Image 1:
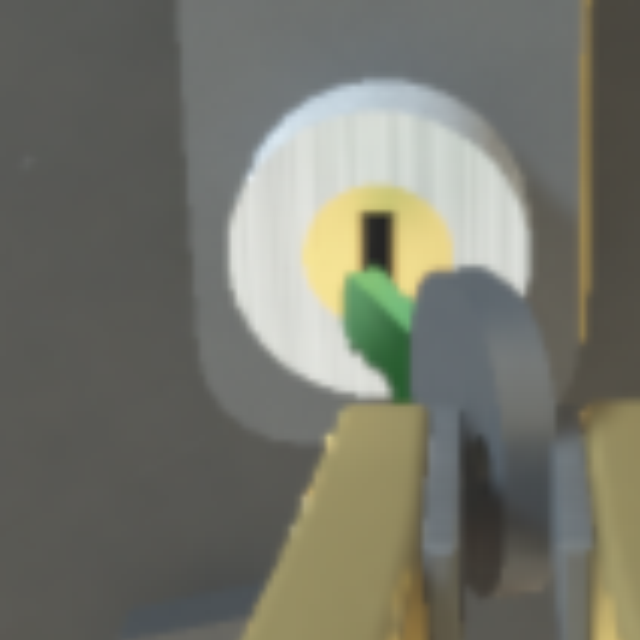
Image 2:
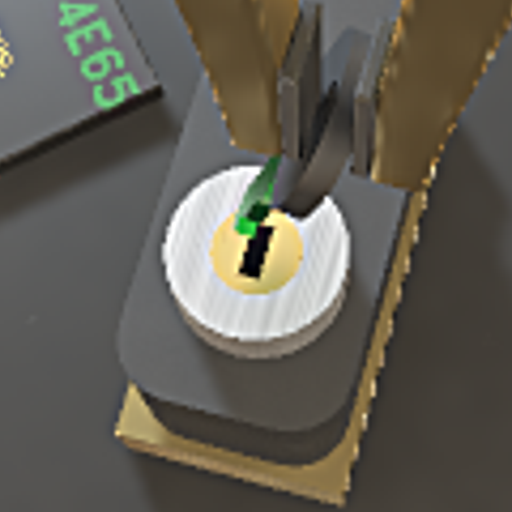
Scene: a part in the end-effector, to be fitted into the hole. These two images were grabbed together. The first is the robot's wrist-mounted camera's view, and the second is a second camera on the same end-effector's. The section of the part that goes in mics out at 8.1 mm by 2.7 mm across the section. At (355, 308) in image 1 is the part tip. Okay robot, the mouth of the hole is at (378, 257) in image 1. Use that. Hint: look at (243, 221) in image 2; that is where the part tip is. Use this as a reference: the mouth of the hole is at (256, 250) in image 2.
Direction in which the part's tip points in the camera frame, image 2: [-0.33, 0.20, 0.92]
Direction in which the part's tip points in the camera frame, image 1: [-0.38, -0.31, 0.87]
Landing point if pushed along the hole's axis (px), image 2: (247, 250)

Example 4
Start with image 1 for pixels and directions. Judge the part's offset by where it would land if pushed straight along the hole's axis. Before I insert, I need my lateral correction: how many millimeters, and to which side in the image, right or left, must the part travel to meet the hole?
1.2 mm, right

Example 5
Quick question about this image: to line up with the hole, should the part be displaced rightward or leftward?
It should be displaced rightward.

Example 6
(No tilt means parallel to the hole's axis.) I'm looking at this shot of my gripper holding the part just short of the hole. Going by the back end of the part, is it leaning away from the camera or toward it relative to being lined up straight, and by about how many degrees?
Toward the camera, 9°

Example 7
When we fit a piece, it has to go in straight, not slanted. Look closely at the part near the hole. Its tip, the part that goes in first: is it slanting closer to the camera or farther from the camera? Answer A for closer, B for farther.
B
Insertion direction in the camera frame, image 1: [-0.07, -0.42, 0.90]

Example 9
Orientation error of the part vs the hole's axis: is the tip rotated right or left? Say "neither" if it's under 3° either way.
Left
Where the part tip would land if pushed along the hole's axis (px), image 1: (364, 260)
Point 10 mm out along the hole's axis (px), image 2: (252, 228)
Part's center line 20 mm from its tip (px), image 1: (419, 371)
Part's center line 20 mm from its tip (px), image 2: (285, 170)
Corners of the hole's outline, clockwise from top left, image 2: (253, 221), (275, 227), (259, 280), (237, 274)
